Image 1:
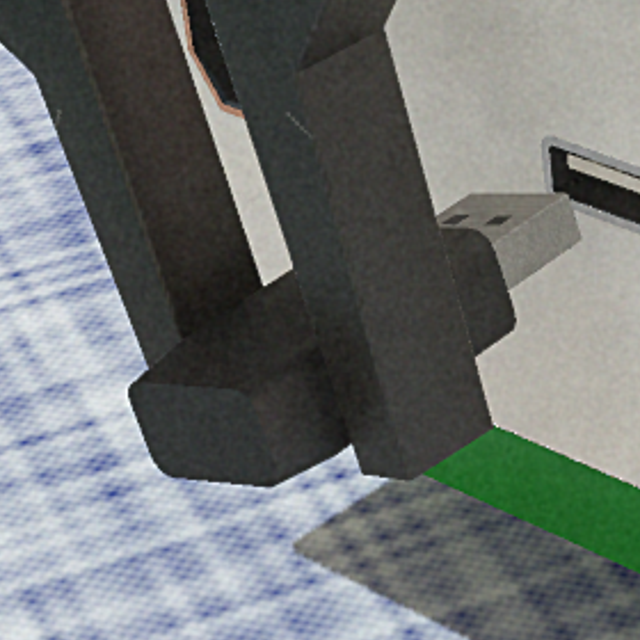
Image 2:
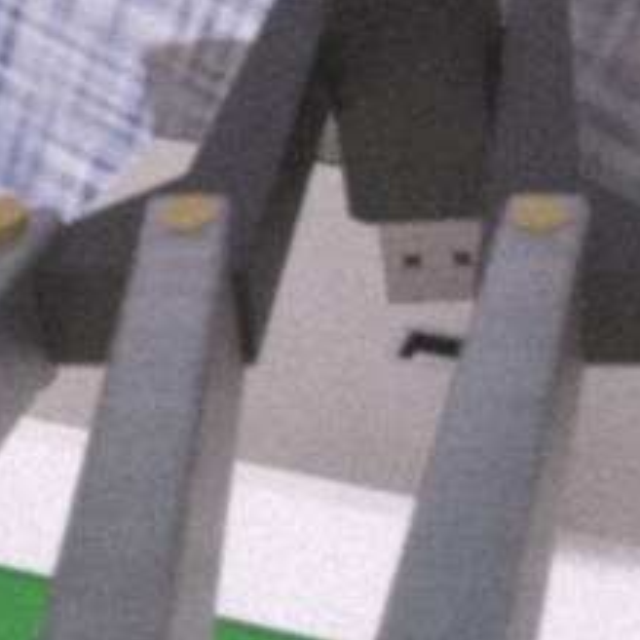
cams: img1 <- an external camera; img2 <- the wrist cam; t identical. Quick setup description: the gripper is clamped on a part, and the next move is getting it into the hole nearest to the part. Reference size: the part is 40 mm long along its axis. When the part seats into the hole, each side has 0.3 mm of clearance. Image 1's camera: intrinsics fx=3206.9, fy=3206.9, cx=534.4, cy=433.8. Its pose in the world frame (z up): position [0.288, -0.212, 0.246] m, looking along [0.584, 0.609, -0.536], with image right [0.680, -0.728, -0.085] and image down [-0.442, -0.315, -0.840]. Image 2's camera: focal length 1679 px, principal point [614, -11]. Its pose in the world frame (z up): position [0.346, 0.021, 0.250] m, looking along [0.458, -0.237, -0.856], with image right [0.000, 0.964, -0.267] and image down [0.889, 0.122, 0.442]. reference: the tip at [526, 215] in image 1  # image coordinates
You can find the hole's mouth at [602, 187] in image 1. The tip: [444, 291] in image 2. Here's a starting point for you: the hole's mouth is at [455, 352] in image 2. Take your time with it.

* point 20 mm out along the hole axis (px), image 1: [445, 280]
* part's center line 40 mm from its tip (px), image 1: [204, 432]
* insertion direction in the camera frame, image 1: [0.68, -0.44, 0.58]
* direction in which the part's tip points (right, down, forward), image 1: [0.64, -0.47, 0.61]
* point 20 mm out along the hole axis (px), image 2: [447, 205]
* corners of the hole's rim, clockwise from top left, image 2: [412, 329], [516, 348], [501, 377], [395, 357]
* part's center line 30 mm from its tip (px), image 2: [416, 47]
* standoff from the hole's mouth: 9.8 mm
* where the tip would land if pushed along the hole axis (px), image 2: [449, 362]
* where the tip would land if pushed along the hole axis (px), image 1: [602, 170]
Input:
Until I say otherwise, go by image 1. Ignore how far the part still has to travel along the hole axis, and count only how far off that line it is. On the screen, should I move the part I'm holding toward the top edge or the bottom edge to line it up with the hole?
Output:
bottom
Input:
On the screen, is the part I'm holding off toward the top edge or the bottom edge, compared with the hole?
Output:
top
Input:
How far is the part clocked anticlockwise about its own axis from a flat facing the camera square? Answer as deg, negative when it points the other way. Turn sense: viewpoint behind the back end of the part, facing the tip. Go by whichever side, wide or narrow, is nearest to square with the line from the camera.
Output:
-24
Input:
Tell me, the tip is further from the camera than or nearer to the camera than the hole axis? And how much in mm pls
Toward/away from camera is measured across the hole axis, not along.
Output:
nearer, 1.2 mm
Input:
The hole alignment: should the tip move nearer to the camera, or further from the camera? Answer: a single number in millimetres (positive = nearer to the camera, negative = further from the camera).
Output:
-1.2
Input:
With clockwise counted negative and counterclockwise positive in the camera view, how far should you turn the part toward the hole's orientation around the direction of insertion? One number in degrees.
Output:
-15°
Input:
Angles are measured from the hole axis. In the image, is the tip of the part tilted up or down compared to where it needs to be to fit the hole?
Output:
up
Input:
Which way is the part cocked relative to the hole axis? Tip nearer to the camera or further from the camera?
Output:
further
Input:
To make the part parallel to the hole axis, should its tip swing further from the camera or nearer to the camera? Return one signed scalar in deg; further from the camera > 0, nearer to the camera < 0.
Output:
-2
